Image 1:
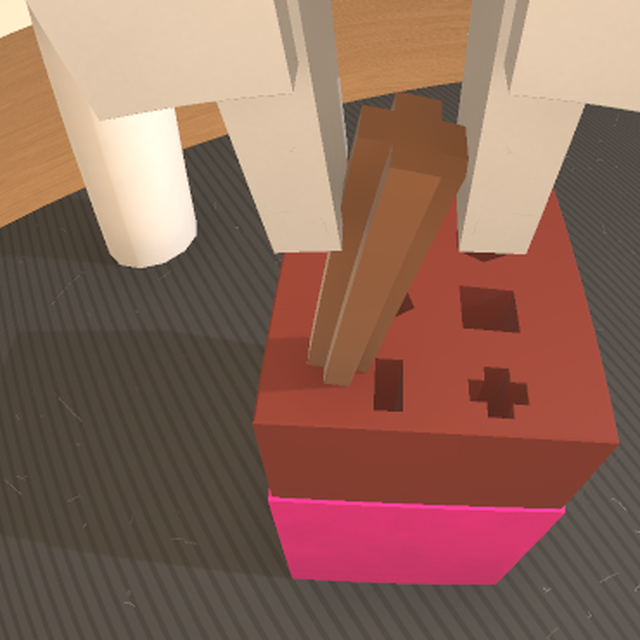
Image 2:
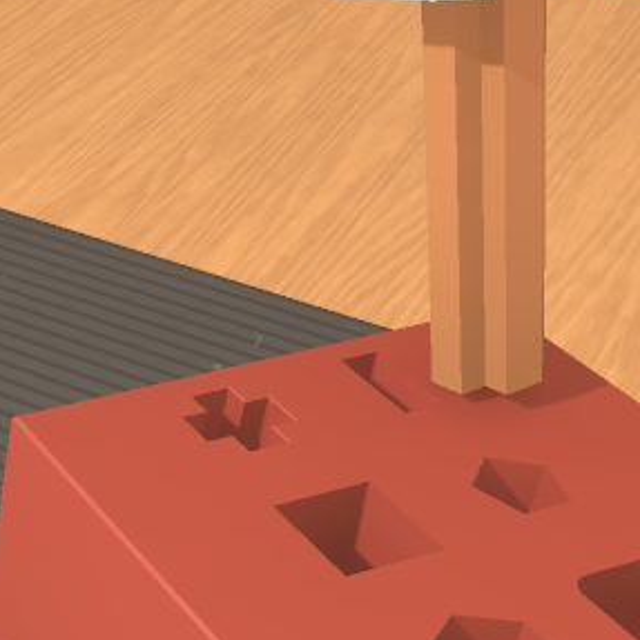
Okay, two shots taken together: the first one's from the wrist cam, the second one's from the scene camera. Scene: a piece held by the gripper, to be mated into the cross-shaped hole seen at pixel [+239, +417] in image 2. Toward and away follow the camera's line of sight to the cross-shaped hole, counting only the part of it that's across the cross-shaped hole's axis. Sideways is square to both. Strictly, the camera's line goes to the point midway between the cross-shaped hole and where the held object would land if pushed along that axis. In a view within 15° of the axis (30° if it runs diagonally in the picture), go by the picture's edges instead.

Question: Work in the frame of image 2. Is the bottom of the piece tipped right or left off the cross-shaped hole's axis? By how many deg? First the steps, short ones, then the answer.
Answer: Bottom at (487, 372)
50 mm back along its center line: (484, 72)
If it were straight, that would be at (584, 85)
The difference has a component of 98.8 px left
At about 7.43 px/mm, that's 98.8 / 7.43 = 13.3 mm
Its tail end leans asin(13.3 / 50) = 15° that way, so its bottom points right
Answer: right, 15°
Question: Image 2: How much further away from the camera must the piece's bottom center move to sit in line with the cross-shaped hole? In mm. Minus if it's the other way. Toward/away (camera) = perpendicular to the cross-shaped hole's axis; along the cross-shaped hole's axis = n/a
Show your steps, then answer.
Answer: Image 2: bottom at (487, 372), cross-shaped hole at (239, 417)
Image 1: bottom at (338, 356), cross-shaped hole at (498, 391)
Let g be the gap along the axis, d the offset away from image 2's camera, and s the offset to the right in image 2
s ≈ 34.2 mm
In image 2 it looks 15.0 mm out along the axis: 0.83 g + 0.55 d - 0.04 s = 15.0
In image 1 it looks -7.8 mm out along the axis: 0.61 g - 0.74 d + 0.29 s = -7.8
Solving: g = 2.5 mm, d = 26.0 mm
Answer: -26.0
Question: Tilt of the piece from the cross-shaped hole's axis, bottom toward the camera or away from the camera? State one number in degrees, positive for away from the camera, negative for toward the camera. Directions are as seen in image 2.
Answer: -4
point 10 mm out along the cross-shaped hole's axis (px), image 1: (508, 369)
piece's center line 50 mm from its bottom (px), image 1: (374, 250)
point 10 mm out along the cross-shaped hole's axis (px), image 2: (251, 365)
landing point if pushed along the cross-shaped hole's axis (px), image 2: (483, 385)
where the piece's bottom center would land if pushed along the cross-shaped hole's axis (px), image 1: (338, 362)
